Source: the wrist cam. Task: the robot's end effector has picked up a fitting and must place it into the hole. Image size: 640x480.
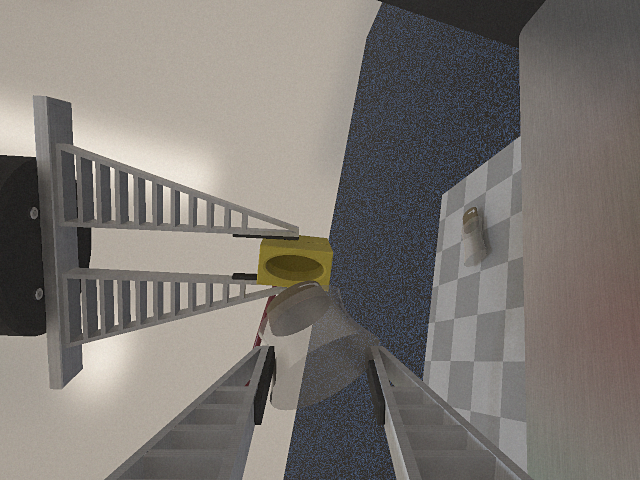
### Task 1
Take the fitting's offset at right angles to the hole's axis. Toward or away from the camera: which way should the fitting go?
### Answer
Toward the camera
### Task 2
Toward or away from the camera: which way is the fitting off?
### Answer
Away from the camera
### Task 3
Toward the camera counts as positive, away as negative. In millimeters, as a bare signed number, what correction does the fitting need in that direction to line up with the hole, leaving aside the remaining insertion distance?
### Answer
8.7
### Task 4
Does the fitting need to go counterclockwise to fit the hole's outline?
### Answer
No
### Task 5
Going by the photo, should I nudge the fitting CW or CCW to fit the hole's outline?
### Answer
Nudge it 35° CW.
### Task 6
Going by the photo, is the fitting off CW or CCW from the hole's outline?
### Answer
It's off 35° CCW.
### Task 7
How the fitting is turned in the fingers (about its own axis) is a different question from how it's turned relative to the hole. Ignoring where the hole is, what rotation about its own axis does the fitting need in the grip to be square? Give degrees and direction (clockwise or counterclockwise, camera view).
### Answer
28° clockwise
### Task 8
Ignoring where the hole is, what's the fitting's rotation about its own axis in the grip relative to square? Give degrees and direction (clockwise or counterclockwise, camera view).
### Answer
28° counterclockwise
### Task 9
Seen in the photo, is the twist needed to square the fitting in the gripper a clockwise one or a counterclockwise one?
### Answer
It's a clockwise twist.
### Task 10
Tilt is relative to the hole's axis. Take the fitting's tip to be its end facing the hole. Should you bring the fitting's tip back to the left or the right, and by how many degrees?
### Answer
The right, 9°
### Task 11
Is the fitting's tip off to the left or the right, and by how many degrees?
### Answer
The left, 9°
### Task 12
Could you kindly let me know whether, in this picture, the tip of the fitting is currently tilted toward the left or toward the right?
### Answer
The tip is tilted toward the left.
